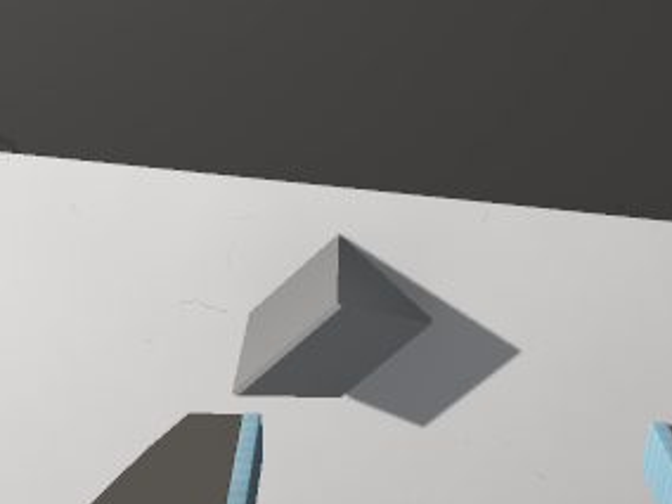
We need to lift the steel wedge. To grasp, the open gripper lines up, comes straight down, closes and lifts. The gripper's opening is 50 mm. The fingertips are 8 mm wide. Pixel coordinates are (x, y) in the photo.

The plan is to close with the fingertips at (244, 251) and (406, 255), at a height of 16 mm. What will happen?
A finger catches its edge, and pushes it aside.
